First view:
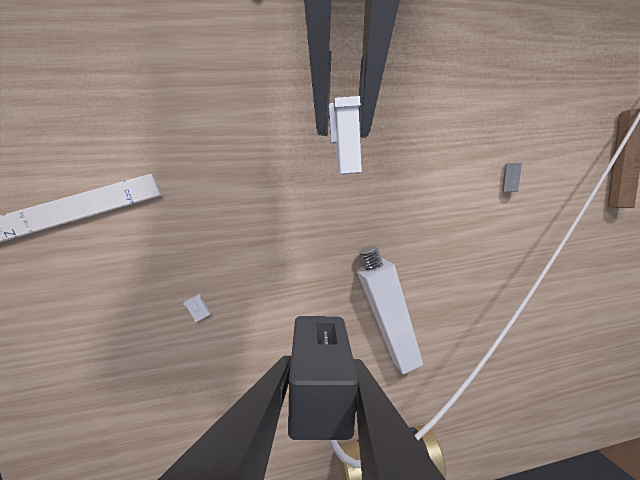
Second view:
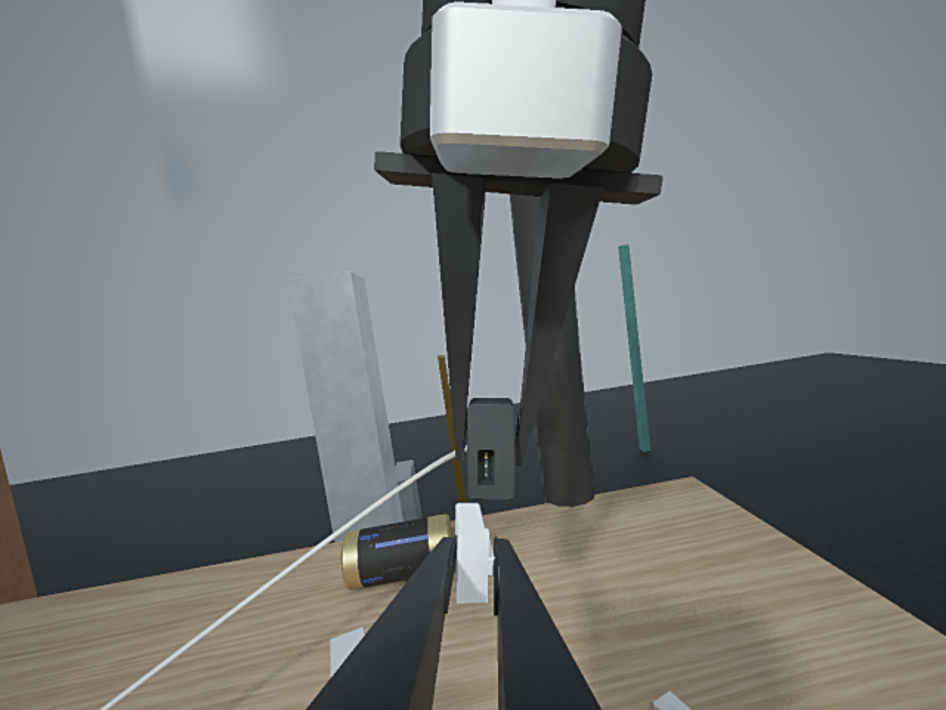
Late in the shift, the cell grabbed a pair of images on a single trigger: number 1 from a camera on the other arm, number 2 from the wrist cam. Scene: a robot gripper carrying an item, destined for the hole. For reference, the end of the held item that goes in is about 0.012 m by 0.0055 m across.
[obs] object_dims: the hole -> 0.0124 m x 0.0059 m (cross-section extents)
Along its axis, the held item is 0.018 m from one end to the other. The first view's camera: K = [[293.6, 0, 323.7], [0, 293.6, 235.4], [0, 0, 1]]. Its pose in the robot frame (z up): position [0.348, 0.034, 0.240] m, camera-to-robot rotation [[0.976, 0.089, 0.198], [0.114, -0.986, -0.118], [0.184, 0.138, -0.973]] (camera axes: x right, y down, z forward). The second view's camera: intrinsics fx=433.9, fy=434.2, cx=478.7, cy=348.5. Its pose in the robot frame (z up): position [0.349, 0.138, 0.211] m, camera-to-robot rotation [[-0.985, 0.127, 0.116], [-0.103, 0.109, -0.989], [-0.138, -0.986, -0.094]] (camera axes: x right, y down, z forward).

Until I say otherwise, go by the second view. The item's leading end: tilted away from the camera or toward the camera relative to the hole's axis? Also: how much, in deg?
Away, 1°
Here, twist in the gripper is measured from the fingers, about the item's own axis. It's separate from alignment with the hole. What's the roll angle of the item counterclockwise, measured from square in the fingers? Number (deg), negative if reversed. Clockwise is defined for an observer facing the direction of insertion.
0
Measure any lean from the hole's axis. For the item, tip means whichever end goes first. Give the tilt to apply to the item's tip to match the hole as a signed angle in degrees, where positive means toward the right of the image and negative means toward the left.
+7°
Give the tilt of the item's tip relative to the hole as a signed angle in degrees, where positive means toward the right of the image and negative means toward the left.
-7°
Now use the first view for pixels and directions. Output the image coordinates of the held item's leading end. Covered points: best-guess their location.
(348, 173)
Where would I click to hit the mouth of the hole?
(326, 333)
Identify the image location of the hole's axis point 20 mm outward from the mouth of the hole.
(329, 270)
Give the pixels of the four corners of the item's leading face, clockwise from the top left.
(337, 174), (355, 172), (361, 172), (340, 174)
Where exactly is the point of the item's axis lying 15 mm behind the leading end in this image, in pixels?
(345, 115)
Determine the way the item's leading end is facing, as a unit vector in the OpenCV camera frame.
[0.08, 0.97, 0.22]
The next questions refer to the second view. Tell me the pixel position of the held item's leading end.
(467, 528)
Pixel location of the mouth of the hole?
(486, 467)
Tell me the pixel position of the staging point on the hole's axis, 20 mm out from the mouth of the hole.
(485, 487)
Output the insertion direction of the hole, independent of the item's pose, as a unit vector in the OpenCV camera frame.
[0.03, -0.03, 1.00]
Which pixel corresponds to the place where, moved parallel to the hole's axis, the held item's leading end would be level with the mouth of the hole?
(475, 467)
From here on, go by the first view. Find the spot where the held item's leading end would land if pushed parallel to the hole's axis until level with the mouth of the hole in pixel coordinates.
(338, 333)
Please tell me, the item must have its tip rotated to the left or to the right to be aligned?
To the left.
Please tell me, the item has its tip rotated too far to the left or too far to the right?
Too far to the right.
